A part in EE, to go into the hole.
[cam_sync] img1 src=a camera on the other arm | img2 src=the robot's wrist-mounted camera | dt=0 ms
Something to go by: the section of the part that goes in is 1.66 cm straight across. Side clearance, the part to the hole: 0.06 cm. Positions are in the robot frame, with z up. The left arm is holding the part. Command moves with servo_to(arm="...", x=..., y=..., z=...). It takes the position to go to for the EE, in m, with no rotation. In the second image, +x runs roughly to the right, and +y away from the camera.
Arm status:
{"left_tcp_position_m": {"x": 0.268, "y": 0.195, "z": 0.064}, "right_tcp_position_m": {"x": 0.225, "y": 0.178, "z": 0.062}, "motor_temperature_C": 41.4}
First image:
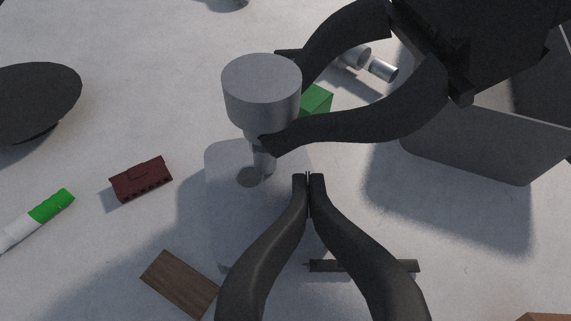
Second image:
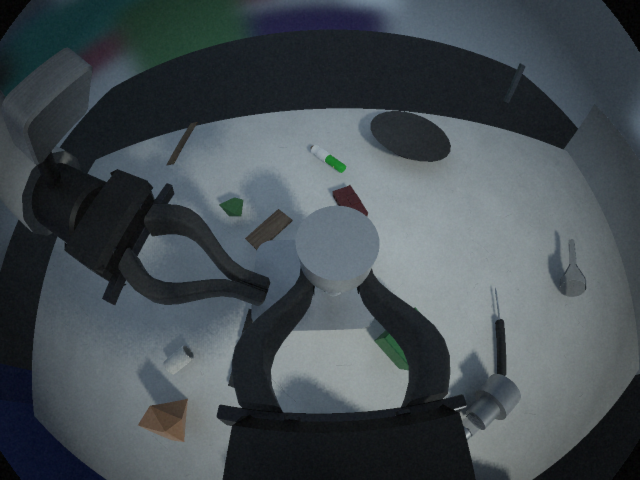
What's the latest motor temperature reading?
41.4 C

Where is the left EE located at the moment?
{"x": 0.268, "y": 0.195, "z": 0.064}

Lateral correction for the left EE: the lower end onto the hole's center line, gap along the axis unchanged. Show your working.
Now at {"x": 0.268, "y": 0.195, "z": 0.064}
Move by {"x": -0.006, "y": 0.013, "z": 0.000}
x: 0.268 - 0.006 = 0.262
y: 0.195 + 0.013 = 0.208
z: 0.064 + 0.000 = 0.064
Answer: servo_to(arm="left", x=0.262, y=0.208, z=0.064)
